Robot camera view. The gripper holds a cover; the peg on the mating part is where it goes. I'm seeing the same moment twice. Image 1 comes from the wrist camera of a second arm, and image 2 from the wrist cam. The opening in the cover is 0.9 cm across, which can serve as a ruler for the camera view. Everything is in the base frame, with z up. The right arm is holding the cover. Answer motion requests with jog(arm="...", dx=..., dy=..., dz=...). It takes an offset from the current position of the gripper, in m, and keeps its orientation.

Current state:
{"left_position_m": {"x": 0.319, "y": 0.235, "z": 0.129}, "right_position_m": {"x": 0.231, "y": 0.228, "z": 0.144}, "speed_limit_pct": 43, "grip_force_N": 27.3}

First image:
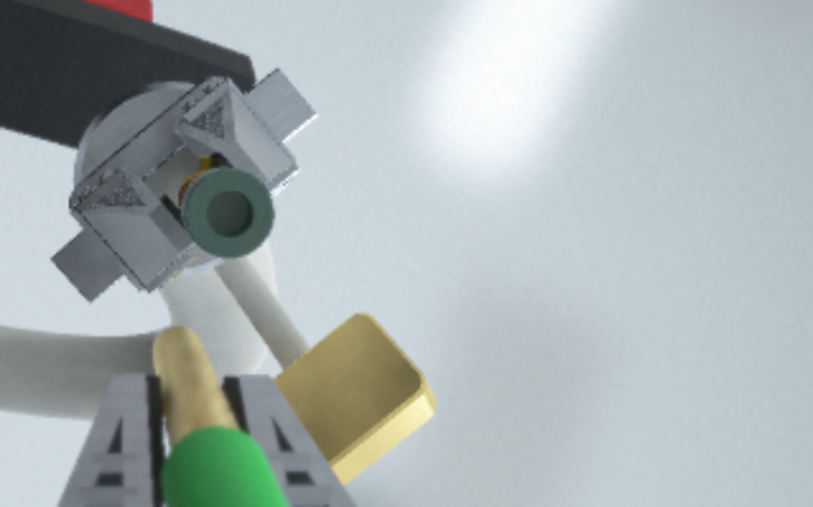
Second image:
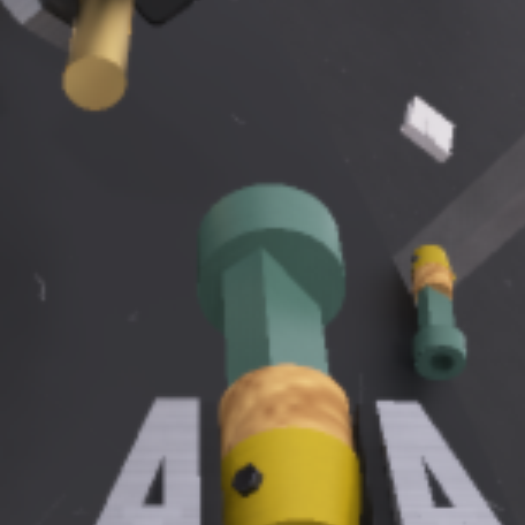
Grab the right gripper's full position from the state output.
{"x": 0.231, "y": 0.228, "z": 0.144}
